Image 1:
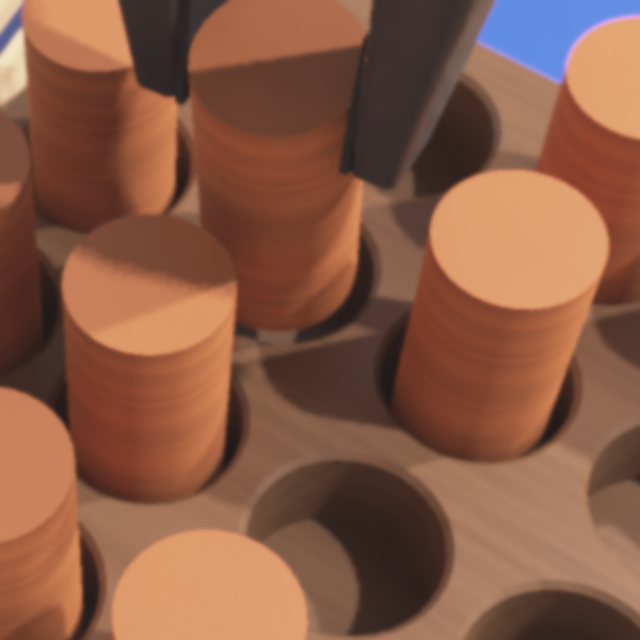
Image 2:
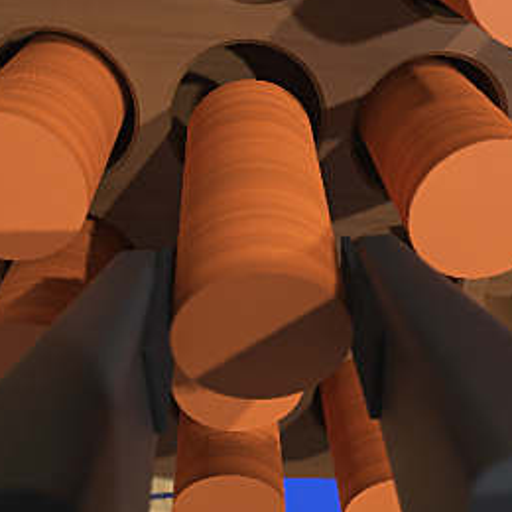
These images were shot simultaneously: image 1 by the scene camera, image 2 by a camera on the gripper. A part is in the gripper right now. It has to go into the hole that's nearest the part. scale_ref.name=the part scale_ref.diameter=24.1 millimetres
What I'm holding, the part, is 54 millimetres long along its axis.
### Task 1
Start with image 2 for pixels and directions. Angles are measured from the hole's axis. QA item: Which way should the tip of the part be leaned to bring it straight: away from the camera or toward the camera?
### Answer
The tip should be leaned 8° away from the camera.
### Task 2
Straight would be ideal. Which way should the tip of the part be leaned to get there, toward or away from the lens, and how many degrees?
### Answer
Away from the lens, 8°
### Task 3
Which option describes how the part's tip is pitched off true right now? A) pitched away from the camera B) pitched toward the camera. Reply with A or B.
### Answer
B
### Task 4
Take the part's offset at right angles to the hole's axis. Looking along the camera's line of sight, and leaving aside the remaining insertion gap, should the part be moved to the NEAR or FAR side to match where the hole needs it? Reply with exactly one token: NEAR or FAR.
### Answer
NEAR
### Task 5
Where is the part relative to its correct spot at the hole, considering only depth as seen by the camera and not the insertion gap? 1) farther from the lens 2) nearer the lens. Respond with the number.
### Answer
1
